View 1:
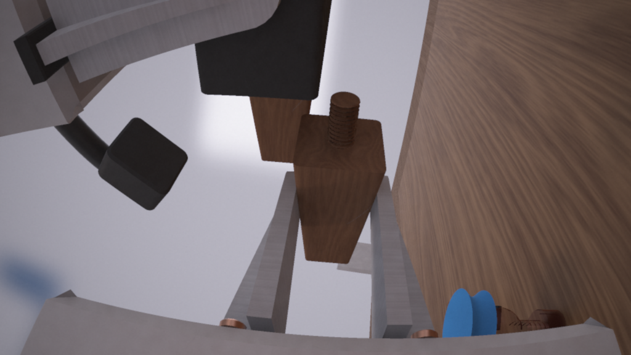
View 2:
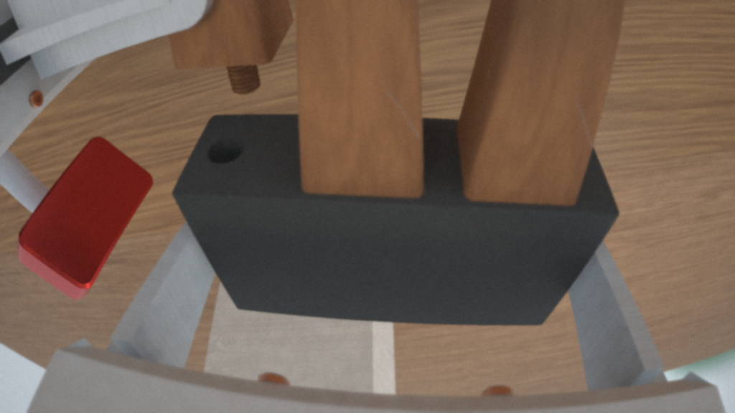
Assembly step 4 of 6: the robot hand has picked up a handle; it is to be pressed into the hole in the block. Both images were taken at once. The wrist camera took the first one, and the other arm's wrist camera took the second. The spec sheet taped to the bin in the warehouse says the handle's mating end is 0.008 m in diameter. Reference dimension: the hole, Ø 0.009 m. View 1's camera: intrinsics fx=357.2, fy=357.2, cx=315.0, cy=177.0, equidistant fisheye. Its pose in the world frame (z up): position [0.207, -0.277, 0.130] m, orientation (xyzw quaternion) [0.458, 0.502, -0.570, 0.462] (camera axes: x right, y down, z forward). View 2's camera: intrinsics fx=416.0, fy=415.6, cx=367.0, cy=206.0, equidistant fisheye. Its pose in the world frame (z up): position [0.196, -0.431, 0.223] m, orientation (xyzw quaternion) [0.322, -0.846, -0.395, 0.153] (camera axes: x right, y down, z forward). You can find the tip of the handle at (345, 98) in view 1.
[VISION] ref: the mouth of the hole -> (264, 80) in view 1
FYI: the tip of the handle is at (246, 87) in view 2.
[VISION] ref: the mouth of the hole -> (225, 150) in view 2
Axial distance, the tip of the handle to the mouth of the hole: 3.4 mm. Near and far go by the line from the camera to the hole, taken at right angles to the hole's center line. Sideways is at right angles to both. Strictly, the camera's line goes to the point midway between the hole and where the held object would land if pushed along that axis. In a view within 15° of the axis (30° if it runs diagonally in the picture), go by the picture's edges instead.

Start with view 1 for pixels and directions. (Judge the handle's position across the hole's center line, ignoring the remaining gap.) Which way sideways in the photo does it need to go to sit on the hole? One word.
left

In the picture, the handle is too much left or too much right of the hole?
Too much right

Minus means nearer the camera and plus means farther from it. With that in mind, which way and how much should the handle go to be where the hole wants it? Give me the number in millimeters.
+2.3 mm

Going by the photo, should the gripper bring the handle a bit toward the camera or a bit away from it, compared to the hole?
A bit away from the camera, 2.3 mm.
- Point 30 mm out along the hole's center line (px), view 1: (268, 166)
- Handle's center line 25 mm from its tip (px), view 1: (337, 170)
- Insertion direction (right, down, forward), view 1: [0.05, -0.73, -0.69]
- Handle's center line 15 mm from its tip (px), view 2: (235, 37)
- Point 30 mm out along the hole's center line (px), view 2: (190, 35)
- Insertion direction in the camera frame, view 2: [0.02, 0.65, 0.76]
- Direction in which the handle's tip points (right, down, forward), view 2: [0.02, 0.65, 0.76]
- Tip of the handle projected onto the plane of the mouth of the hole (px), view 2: (249, 97)
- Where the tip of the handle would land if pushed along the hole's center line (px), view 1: (346, 86)
